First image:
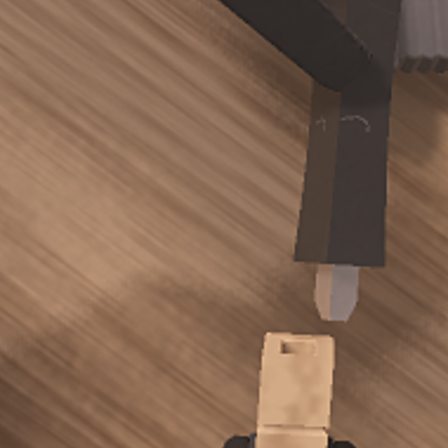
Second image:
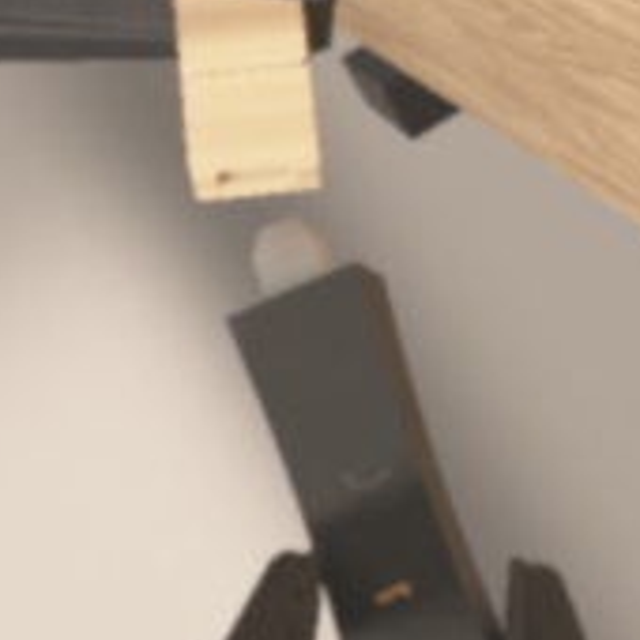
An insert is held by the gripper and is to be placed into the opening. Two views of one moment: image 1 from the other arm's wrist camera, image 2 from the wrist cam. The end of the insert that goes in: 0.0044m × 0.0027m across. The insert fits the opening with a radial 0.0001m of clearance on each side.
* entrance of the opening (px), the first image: [298, 346]
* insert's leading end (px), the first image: [333, 320]
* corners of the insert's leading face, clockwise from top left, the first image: [321, 318], [336, 319], [346, 321], [330, 320]
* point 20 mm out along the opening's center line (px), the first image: [314, 138]
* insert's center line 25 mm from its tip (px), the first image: [352, 63]
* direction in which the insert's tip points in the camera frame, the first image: [-0.07, 0.99, -0.09]
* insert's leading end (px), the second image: [281, 225]
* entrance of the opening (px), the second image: [256, 177]
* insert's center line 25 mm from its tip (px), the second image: [400, 576]
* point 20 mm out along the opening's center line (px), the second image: [285, 473]
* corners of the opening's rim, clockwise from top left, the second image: [219, 173], [290, 166], [292, 181], [222, 188]
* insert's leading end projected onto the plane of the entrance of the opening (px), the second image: [277, 191]
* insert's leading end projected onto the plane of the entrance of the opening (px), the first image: [331, 344]

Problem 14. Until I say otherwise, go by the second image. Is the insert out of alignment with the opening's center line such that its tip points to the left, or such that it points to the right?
left

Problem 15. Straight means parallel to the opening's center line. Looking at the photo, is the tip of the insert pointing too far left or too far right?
It's pointing too far left.

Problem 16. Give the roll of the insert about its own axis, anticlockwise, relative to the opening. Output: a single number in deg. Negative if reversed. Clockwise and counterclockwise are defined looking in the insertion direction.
19

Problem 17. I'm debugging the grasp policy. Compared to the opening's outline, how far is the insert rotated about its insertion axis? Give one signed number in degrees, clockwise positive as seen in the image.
-19°

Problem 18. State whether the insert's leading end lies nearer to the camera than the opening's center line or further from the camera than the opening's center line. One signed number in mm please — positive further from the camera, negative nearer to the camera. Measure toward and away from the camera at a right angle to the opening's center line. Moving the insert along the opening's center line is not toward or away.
3

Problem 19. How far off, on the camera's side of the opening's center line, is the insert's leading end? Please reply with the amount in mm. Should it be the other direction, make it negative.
-3

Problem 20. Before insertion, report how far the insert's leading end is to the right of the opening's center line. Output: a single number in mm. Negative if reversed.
1

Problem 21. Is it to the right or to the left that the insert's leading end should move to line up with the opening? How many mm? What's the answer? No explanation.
left, 1 mm

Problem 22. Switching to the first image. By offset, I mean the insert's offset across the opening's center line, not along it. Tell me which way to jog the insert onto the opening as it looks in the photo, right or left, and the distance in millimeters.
Left, 3 millimeters

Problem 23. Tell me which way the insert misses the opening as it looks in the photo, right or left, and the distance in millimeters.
Right, 3 millimeters

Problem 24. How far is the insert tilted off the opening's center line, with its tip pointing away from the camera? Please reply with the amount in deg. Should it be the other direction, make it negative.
-12
